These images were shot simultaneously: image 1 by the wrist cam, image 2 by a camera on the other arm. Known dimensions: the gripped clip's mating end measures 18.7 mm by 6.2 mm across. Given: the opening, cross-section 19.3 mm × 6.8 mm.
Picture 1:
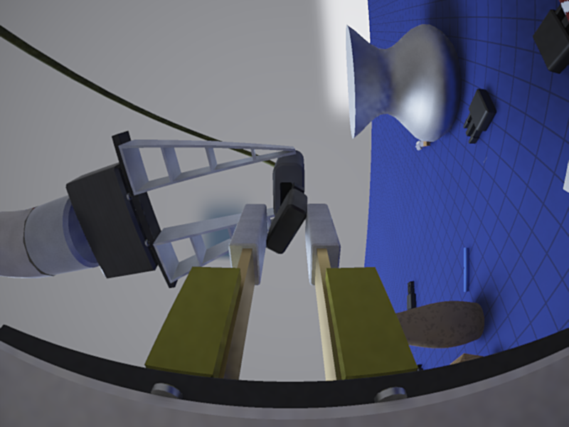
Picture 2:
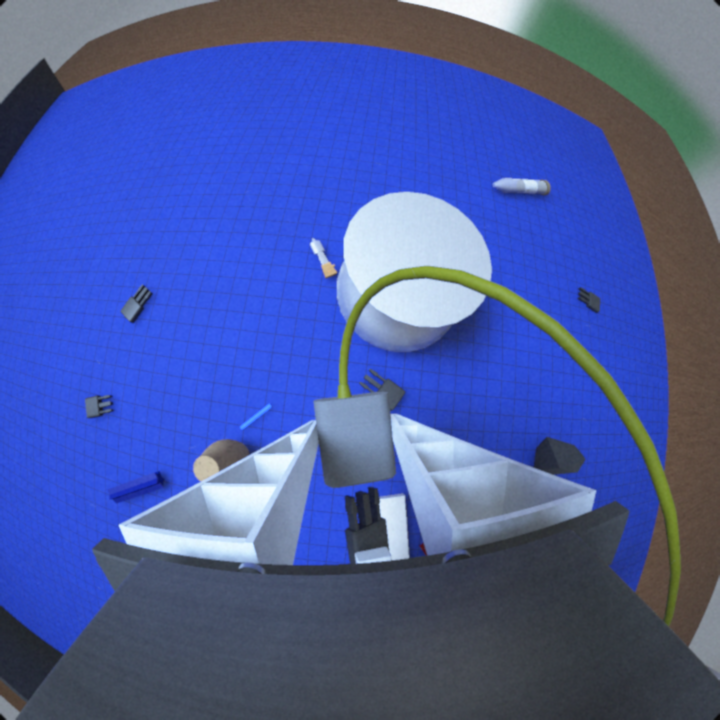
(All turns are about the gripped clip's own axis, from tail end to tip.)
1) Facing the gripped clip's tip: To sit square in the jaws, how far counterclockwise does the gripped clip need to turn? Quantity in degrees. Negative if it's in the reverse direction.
-29

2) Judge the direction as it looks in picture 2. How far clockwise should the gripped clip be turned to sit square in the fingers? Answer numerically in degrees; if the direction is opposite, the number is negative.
29

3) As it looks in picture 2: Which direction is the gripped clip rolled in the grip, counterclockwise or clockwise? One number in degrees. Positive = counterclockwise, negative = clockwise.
29

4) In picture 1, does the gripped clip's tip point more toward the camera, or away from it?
away
